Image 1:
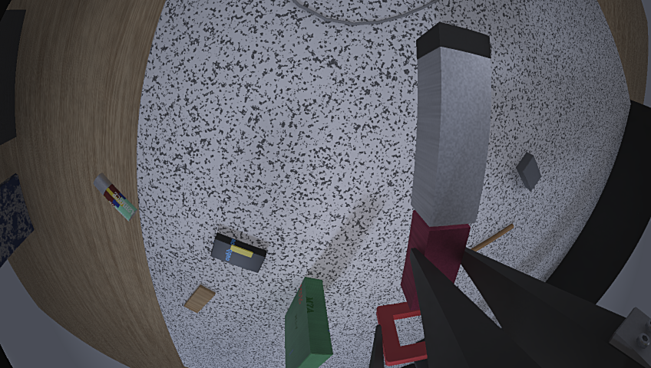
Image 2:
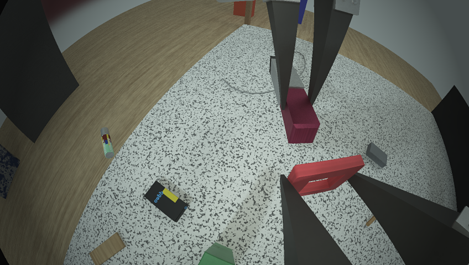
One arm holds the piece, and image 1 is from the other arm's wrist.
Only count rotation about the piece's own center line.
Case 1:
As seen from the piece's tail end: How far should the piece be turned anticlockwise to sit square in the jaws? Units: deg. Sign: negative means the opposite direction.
-2
